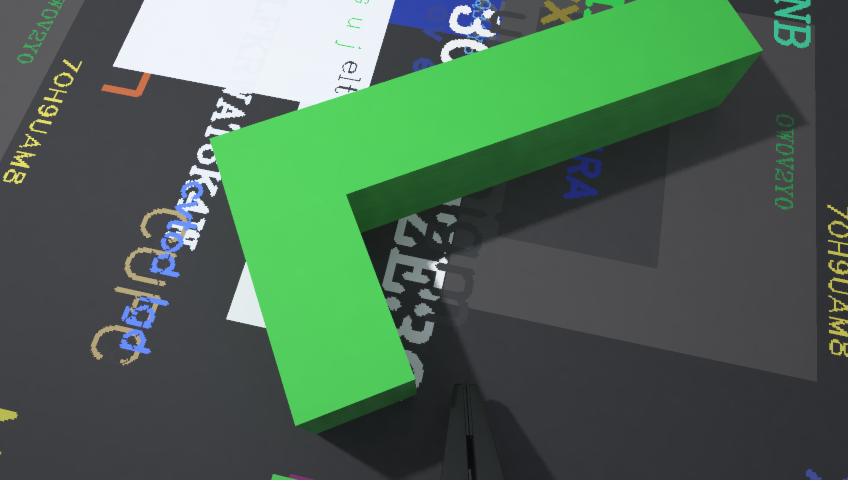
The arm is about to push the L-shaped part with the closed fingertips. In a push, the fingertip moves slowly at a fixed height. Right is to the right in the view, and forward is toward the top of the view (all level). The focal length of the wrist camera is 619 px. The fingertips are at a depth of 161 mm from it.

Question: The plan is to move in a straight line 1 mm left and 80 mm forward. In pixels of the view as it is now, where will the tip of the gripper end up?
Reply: [454, 128]

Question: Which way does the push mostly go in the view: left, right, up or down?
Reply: up

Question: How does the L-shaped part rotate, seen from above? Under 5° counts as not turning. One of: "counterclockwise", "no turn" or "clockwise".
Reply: no turn
